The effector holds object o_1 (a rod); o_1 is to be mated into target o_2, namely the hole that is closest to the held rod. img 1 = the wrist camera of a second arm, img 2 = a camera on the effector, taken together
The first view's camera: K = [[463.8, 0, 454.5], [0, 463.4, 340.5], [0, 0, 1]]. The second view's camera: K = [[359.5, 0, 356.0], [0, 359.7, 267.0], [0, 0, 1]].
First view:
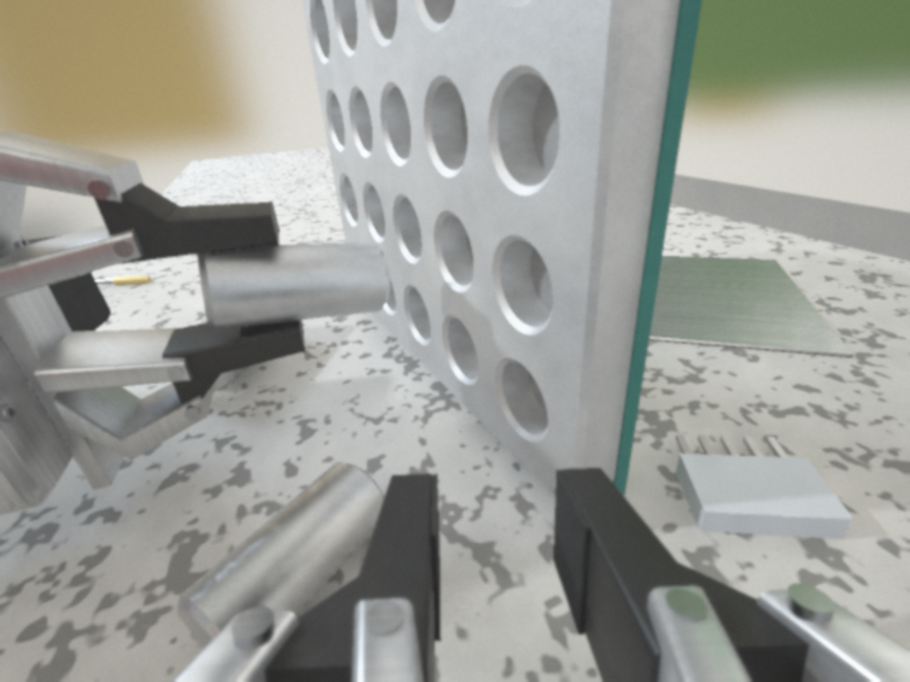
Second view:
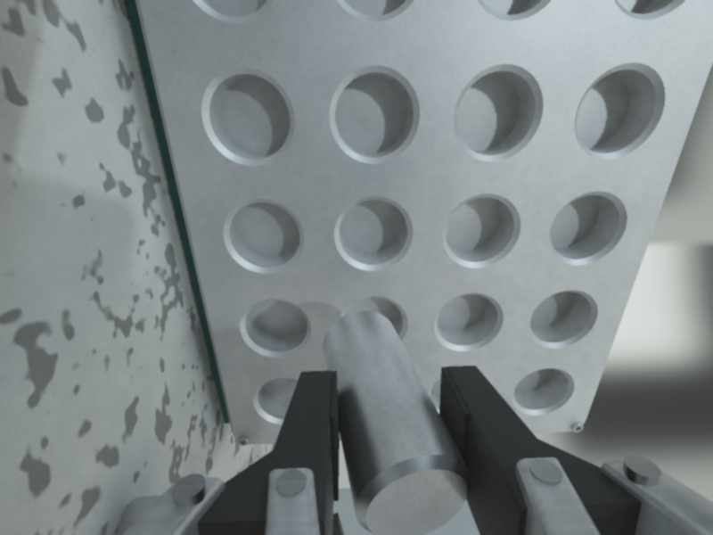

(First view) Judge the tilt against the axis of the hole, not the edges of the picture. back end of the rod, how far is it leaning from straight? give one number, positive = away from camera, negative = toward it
-3°
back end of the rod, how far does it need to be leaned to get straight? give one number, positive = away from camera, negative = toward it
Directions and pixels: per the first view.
+3°
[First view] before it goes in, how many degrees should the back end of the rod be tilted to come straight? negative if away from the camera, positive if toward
-3°
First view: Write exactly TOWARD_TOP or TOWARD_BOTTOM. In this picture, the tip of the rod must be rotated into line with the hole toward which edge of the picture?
TOWARD_TOP
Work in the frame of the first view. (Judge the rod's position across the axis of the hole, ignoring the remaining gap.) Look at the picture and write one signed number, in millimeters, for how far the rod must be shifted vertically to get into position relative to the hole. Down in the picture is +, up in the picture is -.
-2 mm
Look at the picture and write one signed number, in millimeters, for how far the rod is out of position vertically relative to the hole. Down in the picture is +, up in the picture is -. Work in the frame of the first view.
+2 mm
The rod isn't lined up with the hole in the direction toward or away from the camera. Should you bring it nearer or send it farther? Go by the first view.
Nearer
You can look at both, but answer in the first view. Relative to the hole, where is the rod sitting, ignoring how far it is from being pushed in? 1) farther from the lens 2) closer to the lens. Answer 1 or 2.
1
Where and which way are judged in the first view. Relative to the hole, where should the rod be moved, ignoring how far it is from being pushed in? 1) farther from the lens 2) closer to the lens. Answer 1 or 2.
2
